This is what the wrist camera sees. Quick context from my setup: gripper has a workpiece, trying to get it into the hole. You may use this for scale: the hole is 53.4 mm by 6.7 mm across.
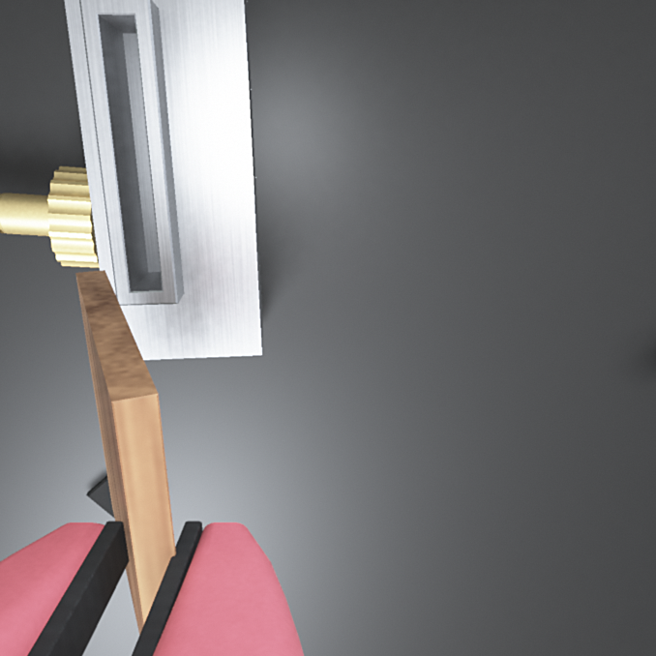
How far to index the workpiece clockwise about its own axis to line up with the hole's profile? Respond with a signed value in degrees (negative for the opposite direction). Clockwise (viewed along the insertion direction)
0
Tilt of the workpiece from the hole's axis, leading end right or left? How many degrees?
19 deg left
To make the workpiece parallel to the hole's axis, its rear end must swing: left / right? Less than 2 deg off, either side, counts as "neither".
Left
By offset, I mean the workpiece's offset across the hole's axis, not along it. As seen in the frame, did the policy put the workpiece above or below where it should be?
Below
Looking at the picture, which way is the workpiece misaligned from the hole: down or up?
Down
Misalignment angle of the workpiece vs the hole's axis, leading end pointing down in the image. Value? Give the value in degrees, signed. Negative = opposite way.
-5
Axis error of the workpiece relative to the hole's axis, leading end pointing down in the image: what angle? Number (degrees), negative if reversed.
-5
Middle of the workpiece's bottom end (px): (108, 396)
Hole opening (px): (131, 162)
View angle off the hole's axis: 11 deg
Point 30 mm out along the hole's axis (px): (92, 167)
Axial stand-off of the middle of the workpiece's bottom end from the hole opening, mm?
Unclear from nearly end-on: roughly 5 to 20 mm. A look from the side would settle it.
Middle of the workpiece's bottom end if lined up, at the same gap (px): (113, 164)
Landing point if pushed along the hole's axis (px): (126, 369)
